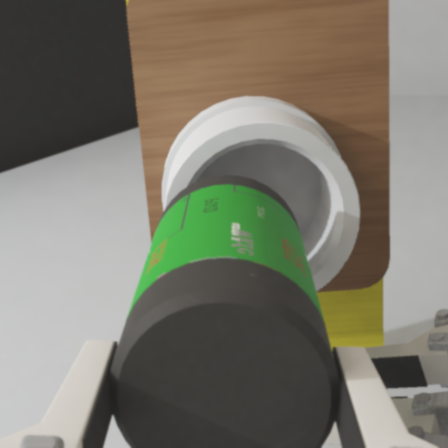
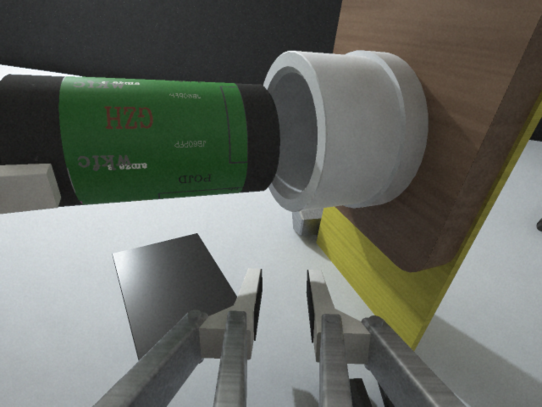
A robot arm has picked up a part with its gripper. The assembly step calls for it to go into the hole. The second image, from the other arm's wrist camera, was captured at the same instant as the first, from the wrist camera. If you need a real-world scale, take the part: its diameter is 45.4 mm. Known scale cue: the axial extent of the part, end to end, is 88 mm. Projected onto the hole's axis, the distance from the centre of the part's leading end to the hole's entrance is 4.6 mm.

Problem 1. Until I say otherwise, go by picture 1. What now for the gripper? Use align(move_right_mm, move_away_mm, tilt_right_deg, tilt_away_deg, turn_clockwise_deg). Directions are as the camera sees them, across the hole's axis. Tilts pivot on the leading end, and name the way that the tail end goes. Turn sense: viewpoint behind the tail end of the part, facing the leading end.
align(12.0, -4.0, 3, 0, 0)
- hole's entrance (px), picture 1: (261, 219)
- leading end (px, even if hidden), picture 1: (227, 243)
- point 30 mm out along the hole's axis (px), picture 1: (271, 252)
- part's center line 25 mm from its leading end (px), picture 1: (226, 273)
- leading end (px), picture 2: (262, 139)
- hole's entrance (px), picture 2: (284, 136)
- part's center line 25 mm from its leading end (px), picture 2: (205, 140)
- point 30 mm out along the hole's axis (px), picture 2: (211, 138)
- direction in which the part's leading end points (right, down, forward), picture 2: [0.94, -0.09, 0.33]
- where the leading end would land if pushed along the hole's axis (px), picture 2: (272, 139)
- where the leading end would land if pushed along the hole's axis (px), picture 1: (227, 238)
